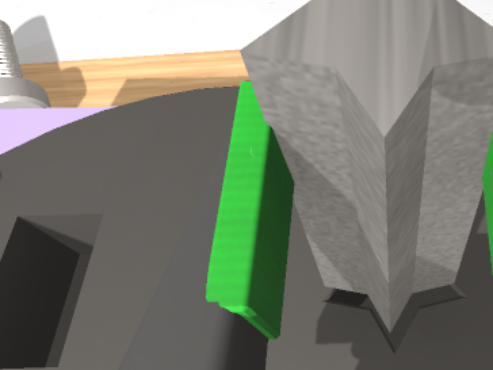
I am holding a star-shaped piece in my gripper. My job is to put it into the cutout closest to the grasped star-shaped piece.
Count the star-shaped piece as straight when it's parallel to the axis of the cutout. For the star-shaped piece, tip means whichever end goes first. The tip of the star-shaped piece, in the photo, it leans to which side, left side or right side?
left

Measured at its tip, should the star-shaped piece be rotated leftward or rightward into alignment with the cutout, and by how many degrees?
Rightward, 2°

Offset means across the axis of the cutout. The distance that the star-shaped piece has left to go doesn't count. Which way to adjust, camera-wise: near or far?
Near.

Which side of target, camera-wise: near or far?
Far.

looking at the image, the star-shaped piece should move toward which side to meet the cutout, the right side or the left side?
the right side

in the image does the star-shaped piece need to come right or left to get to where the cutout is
right

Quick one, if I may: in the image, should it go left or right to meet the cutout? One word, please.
right
